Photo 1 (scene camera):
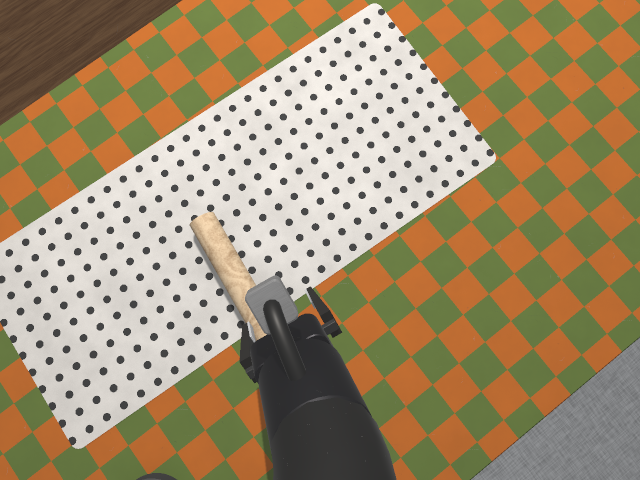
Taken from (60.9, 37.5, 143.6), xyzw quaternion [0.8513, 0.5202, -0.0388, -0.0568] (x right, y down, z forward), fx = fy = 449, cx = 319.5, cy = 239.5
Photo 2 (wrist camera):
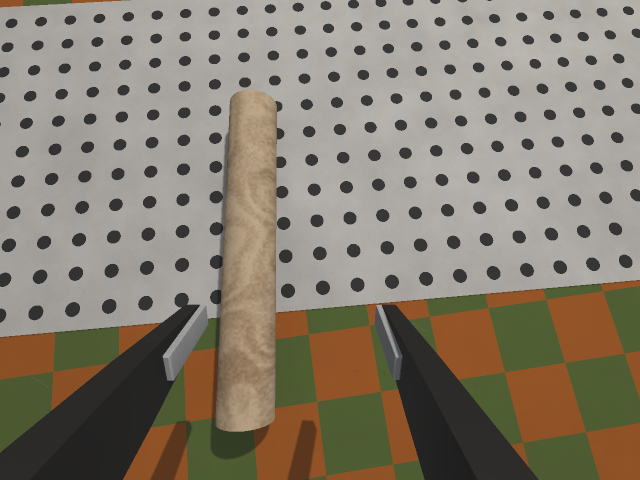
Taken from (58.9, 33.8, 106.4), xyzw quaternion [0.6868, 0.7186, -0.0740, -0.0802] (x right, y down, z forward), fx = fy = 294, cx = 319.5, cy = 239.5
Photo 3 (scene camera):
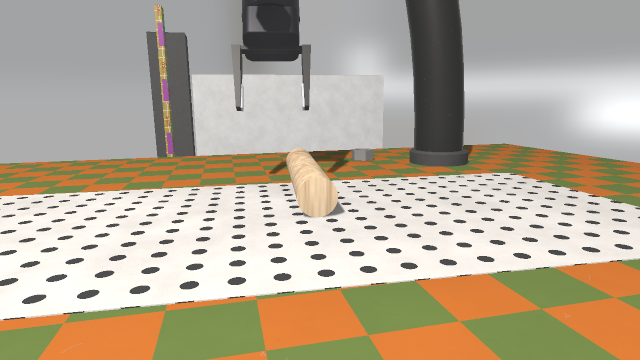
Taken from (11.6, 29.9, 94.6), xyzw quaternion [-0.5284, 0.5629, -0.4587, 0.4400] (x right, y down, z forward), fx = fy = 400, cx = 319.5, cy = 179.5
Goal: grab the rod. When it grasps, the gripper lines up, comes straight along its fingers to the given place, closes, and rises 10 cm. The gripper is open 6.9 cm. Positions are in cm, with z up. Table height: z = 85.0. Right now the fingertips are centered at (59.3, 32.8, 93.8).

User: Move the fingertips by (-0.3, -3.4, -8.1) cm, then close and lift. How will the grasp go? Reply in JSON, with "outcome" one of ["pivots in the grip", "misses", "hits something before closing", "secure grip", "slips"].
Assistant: {"outcome": "secure grip"}

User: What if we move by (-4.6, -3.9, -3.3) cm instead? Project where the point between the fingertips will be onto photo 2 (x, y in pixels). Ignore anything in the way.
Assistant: (232, 224)

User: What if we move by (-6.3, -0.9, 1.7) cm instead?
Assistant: (275, 153)

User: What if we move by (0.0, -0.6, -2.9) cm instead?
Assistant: (283, 311)

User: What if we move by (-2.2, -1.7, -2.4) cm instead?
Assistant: (265, 267)

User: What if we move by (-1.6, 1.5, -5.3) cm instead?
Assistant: (325, 285)

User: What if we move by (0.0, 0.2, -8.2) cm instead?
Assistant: (304, 310)

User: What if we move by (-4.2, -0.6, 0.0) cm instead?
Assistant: (283, 215)

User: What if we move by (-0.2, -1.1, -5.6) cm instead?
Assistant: (281, 307)
